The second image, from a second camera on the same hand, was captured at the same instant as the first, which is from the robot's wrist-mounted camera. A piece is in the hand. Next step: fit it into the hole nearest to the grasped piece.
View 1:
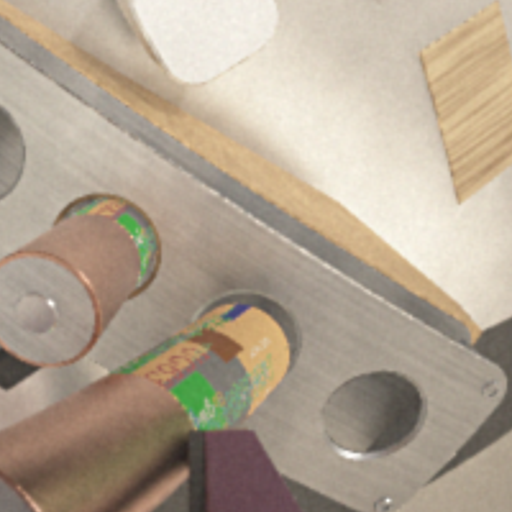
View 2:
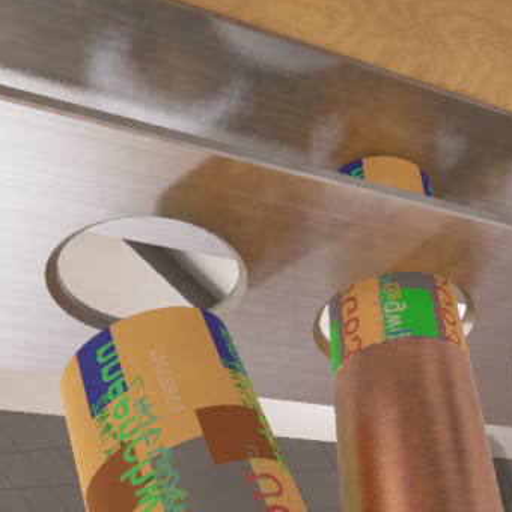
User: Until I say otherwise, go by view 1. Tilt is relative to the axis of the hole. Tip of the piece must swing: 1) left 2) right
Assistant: 1
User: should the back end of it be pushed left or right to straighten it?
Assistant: right
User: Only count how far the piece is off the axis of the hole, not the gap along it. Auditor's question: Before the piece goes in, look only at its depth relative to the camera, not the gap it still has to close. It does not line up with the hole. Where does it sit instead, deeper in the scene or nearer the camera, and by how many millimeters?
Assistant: Nearer the camera, 3.2 mm
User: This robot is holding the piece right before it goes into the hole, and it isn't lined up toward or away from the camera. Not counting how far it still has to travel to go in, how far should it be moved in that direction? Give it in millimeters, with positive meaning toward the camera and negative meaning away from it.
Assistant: -3.2 mm
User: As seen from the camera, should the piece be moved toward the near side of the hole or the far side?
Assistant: far
